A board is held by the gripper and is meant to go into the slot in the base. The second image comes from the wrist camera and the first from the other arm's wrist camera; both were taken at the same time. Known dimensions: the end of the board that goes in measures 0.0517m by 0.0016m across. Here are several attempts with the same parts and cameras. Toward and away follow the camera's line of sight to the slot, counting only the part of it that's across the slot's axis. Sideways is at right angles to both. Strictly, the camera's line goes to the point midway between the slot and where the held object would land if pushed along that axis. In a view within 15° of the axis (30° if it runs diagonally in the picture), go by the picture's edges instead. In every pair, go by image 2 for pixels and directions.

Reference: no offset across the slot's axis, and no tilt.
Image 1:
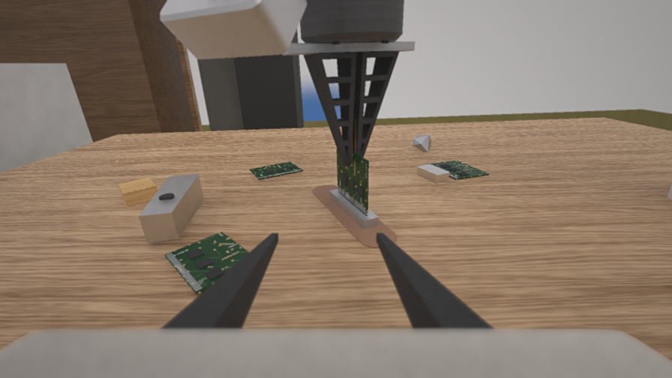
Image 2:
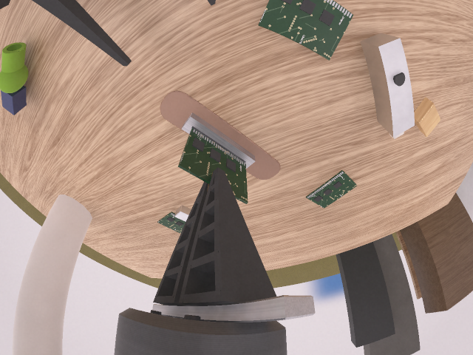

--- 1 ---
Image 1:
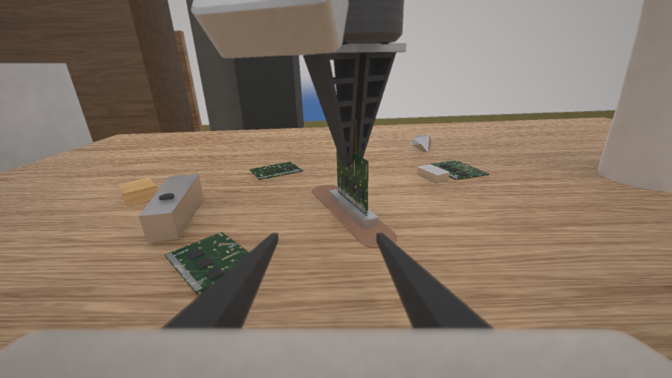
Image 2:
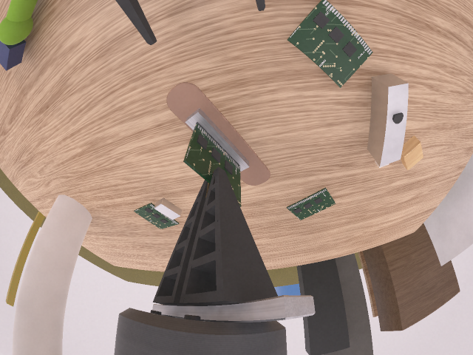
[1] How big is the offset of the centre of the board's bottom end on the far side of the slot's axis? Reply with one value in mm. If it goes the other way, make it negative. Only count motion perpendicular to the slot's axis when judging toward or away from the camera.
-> 0

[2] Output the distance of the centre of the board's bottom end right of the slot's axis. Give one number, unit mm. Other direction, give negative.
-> 0

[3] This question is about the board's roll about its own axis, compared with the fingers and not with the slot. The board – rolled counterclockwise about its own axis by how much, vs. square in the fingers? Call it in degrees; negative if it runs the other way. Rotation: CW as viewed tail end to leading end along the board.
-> -13

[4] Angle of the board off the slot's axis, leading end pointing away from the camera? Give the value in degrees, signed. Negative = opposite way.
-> 0

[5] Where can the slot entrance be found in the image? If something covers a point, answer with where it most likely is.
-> [219, 146]

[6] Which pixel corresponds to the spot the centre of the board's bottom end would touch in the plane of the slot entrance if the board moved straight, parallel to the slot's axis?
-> [219, 146]

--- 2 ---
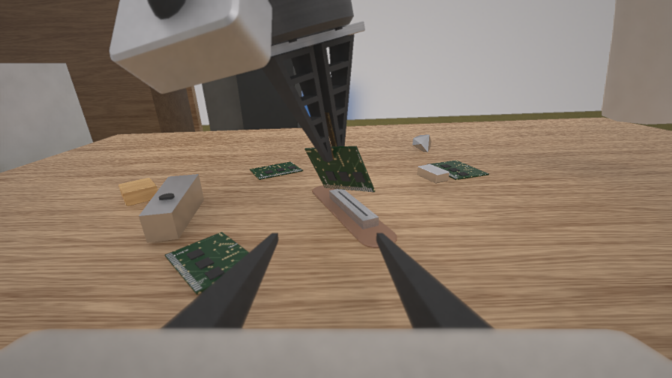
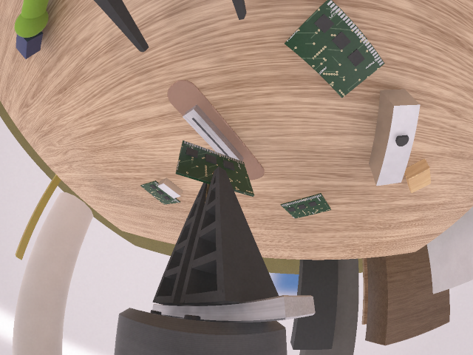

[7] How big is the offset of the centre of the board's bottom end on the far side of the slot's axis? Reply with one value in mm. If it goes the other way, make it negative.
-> 1

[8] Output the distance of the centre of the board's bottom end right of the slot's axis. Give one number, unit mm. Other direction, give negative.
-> 3

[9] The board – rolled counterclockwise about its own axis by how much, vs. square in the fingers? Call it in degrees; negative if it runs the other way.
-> 13

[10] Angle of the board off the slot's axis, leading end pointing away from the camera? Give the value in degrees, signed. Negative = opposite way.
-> 20

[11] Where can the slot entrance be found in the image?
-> [214, 141]

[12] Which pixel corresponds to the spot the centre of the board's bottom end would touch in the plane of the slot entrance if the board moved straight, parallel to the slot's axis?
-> [217, 143]

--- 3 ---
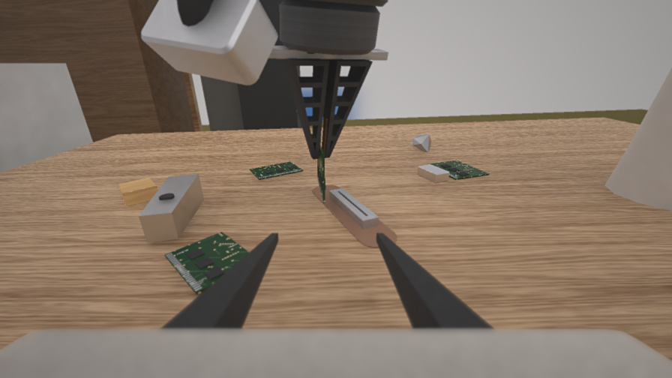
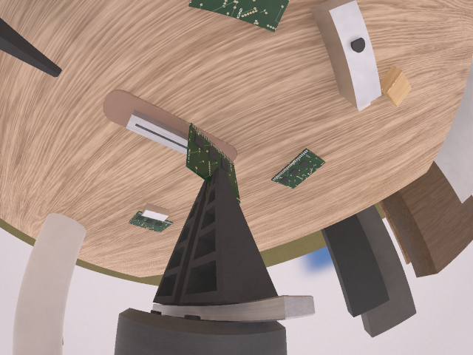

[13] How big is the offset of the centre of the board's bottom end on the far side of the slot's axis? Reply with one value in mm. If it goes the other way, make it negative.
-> 4

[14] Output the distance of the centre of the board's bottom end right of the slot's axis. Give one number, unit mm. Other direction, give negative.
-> 34

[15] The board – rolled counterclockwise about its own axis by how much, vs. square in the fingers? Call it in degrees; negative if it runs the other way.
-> -16

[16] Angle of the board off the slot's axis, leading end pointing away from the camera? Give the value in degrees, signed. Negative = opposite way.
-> -1

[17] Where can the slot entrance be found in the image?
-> [167, 139]

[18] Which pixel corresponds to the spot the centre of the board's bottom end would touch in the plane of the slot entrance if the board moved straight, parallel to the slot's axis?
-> [213, 143]

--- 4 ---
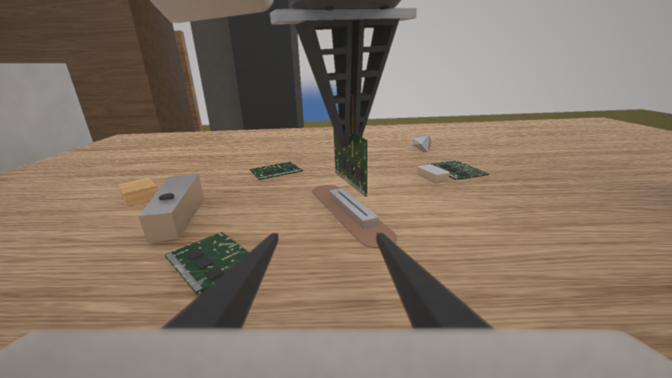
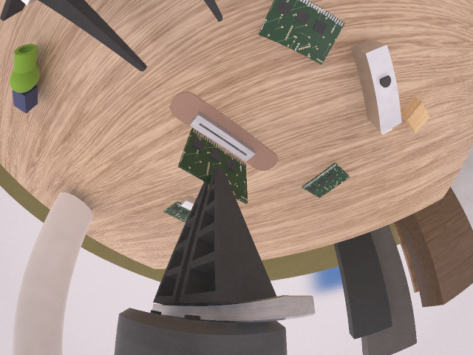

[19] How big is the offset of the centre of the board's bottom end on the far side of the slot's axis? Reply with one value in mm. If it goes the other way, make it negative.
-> -7

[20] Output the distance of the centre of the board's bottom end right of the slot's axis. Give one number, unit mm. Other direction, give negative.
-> -3

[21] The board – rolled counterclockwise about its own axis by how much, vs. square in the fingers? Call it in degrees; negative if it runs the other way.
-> 0

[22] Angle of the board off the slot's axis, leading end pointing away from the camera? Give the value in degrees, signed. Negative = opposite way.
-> 2

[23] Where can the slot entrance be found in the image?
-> [224, 140]

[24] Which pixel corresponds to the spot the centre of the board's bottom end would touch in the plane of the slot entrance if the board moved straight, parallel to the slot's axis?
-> [221, 132]

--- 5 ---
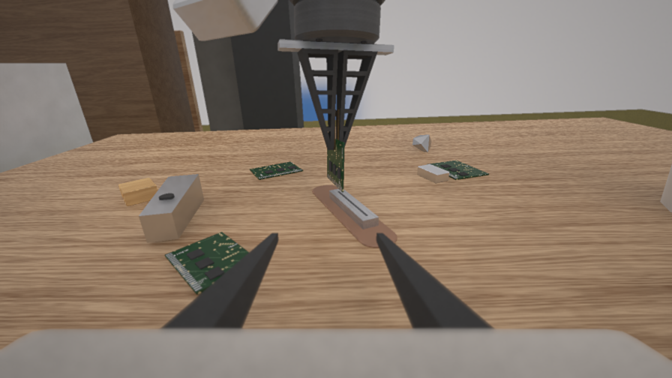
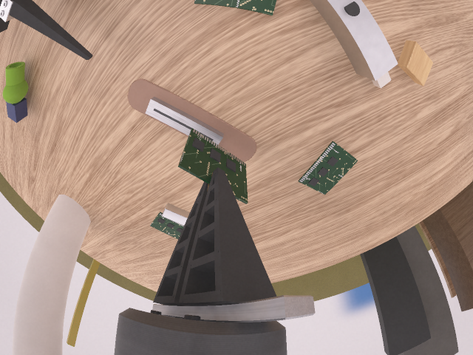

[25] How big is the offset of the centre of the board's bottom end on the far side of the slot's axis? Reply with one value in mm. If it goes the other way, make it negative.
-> 4

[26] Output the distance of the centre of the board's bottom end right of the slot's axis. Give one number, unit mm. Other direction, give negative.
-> 33

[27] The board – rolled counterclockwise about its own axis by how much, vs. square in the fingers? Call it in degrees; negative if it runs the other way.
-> 0

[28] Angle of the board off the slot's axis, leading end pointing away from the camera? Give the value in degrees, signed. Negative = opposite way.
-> -5

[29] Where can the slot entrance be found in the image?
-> [183, 124]

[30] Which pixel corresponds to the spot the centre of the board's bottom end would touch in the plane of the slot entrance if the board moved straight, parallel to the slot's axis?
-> [220, 144]
